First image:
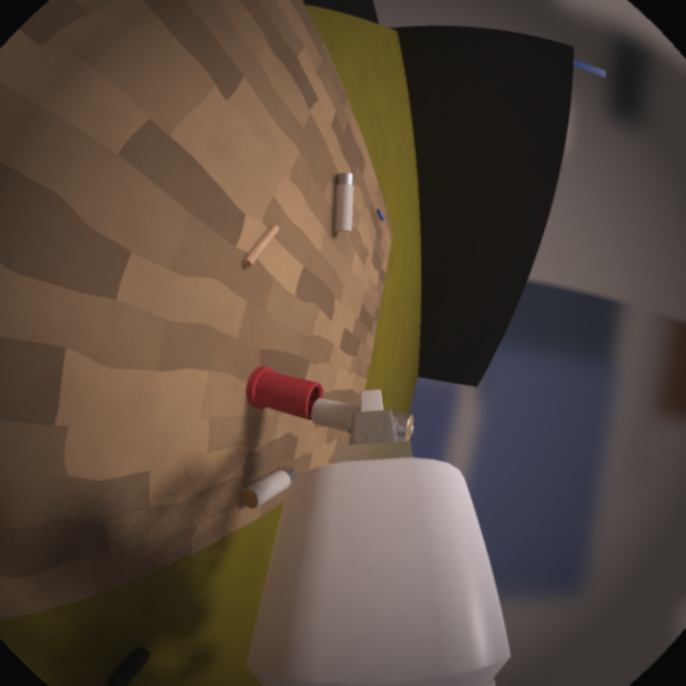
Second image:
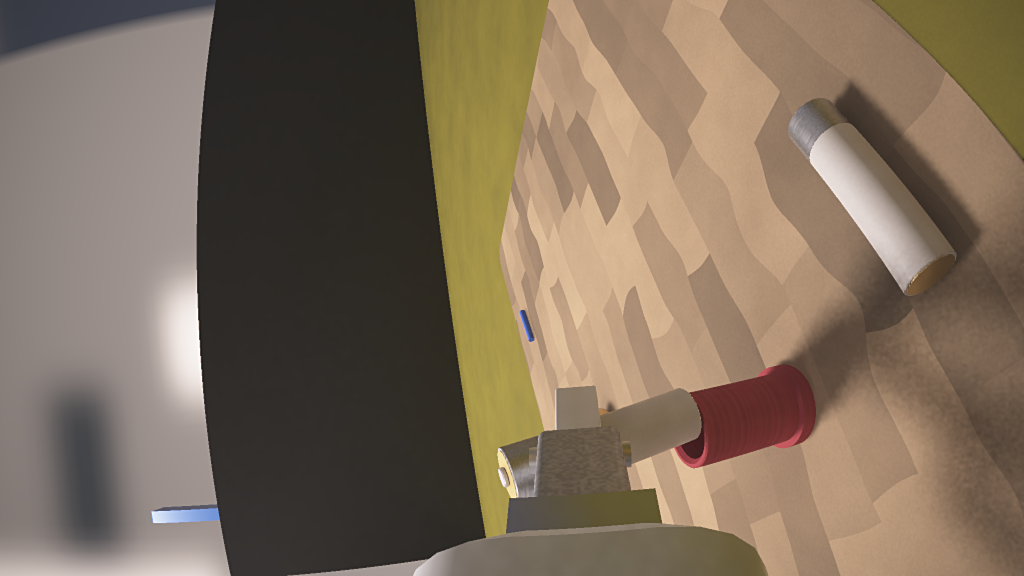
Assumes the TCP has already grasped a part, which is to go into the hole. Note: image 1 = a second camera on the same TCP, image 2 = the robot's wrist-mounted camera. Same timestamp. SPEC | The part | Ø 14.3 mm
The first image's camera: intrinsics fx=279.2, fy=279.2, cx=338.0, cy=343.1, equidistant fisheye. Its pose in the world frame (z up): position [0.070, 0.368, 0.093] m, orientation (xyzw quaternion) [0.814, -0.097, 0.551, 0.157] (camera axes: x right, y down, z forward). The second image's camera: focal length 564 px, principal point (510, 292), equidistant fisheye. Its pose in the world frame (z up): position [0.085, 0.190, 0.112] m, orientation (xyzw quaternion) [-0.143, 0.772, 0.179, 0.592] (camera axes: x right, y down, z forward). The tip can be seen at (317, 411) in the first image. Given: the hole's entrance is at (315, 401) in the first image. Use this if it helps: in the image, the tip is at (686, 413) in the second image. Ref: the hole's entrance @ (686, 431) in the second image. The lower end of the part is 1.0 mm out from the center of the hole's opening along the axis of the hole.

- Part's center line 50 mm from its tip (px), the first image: (409, 429)
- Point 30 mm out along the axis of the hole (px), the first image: (370, 414)
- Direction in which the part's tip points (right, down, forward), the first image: [-0.89, -0.08, 0.45]
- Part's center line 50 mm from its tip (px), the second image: (506, 476)
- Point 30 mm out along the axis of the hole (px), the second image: (583, 454)
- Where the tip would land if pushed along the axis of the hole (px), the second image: (689, 412)
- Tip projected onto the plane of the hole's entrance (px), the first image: (316, 410)
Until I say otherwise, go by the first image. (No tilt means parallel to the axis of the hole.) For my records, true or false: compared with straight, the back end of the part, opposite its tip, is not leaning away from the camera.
True
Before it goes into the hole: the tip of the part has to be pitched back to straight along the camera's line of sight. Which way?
Toward the lens
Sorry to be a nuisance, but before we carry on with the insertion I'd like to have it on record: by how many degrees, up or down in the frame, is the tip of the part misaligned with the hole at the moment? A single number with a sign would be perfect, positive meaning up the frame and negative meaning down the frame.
-2°
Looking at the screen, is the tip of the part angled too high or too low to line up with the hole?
Too low
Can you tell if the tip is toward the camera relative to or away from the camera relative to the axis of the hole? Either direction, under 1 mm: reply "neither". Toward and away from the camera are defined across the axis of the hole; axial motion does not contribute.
Away
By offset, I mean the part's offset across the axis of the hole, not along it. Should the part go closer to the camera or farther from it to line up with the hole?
Closer
